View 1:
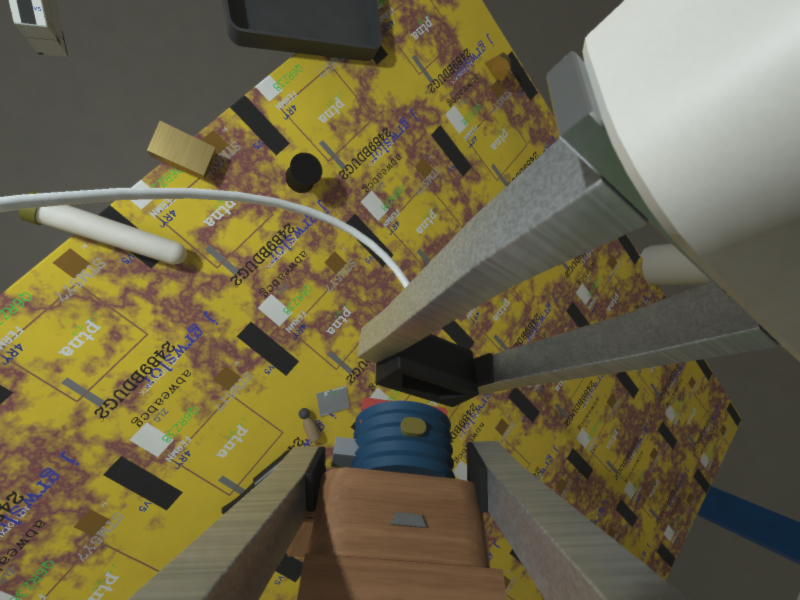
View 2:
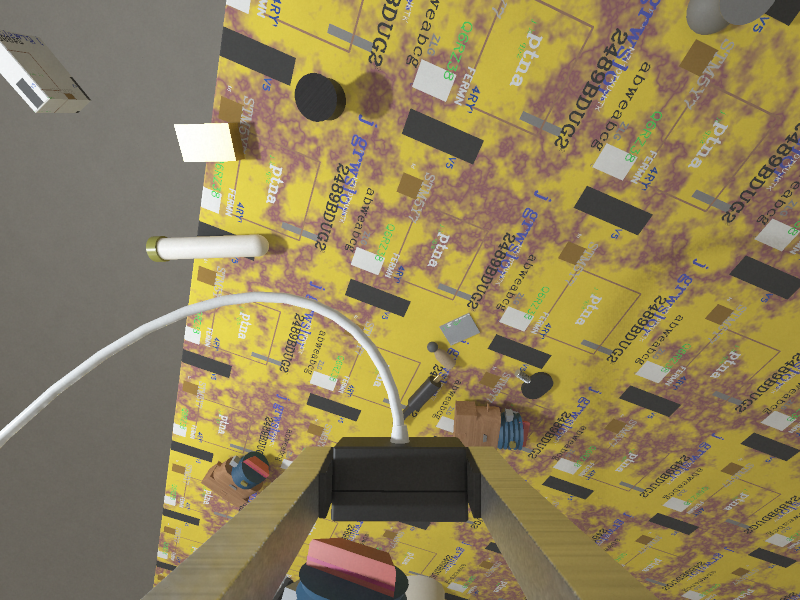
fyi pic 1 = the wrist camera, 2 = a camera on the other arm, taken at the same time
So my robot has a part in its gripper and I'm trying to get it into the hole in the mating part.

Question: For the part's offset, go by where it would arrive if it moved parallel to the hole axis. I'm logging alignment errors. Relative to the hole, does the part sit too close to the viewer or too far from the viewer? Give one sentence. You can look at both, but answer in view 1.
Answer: It sits too close to the viewer.
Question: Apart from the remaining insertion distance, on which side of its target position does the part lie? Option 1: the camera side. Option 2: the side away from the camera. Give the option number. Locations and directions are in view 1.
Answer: 1
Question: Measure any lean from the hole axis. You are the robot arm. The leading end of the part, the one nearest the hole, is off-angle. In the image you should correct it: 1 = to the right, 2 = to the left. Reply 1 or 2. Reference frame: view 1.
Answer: 2
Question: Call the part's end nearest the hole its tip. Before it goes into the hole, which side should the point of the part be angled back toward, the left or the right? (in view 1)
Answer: It should be angled back toward the left.
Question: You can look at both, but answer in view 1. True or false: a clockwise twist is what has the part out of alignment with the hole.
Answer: False
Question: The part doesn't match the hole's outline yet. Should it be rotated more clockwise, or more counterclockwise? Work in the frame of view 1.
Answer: It should be rotated more clockwise.
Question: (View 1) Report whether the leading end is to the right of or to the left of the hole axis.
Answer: left
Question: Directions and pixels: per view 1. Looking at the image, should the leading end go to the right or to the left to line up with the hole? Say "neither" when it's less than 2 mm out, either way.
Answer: right
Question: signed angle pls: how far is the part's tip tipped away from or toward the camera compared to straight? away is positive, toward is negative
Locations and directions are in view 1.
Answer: +9°
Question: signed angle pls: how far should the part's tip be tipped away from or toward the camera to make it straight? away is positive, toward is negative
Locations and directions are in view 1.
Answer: -9°
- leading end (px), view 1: (403, 408)
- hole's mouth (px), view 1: (428, 389)
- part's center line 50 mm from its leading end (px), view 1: (400, 548)
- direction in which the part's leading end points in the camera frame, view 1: [0.03, -0.69, 0.73]
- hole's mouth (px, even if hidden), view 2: (399, 511)
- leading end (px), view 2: (357, 548)
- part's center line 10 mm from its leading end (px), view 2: (353, 580)
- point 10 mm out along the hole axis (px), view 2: (399, 541)
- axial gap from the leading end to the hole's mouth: 12.3 mm
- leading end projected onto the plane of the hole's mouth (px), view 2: (358, 511)
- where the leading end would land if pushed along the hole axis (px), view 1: (402, 381)
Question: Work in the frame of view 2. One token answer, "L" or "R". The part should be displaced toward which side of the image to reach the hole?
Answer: R
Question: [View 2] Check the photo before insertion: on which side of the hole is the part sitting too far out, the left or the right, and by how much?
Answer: The left, 14.8 mm
